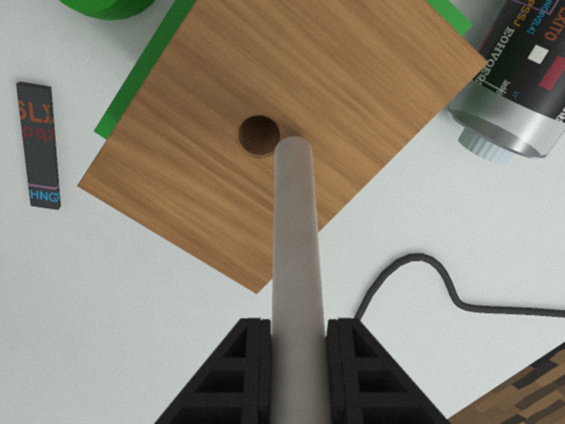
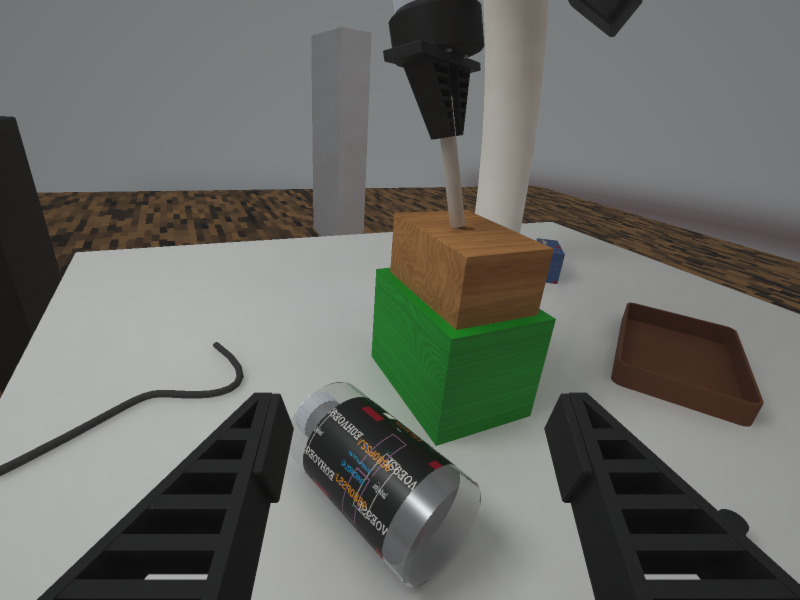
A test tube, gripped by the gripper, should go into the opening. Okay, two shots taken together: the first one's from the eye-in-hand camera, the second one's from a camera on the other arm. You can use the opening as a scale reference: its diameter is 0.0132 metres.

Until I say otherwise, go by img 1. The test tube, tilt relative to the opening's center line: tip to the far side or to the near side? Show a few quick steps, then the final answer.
Tip at (293, 150)
50 mm back along its center line: (296, 282)
If it were straight, that would be at (296, 242)
The difference has a component of 44.4 px to the far side
At about 3.58 px/mm, that's 44.4 / 3.58 = 12.4 mm
Its tail end leans asin(12.4 / 50) = 14° that way, so its tip points to the near side
So: Near side
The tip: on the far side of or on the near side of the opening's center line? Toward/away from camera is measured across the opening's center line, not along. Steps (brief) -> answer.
Img 1: tip at (293, 150), opening at (259, 136)
Img 2: tip at (457, 226), opening at (465, 227)
Let g be the gap along the axis, d the offset away from img 1's camera, and s the offset to the right in img 1
s ≈ 10.7 mm
In img 1 it looks 2.6 mm out along the axis: 0.37 g + 0.92 d - 0.09 s = 2.6
In img 2 it looks 0.5 mm out along the axis: 0.97 g + 0.08 d - 0.24 s = 0.5
Solving: g = 2.9 mm, d = 2.7 mm
So: Far side
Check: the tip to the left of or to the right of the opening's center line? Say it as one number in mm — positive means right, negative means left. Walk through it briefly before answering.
Tip at (293, 150), opening at (259, 136)
Gap along the axis ≈ 3.0 mm
Pushed straight in, it lands at (293, 146)
Its miss has a component of 34.6 px right
Scale that way ≈ 3.22 px/mm
Offset = 34.6 / 3.22 = 10.7 mm
So: 10.7
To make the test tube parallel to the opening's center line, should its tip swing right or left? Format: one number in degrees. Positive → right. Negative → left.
1
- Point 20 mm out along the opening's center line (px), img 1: (255, 164)
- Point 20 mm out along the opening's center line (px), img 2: (469, 202)
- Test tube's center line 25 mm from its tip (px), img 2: (454, 192)
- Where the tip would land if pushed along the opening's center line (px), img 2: (457, 230)
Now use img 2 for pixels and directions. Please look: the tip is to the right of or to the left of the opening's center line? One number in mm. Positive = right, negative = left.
-6.0
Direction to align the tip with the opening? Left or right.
Right
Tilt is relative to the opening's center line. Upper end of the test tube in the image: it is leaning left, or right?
left
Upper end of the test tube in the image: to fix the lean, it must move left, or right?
right
